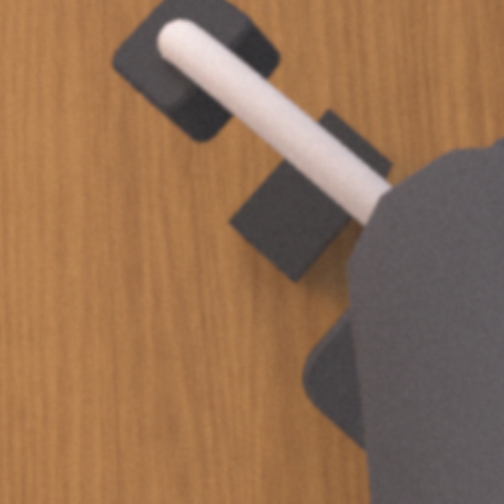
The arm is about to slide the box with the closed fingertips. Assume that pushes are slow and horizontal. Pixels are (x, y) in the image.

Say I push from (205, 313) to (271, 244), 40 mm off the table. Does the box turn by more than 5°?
No.
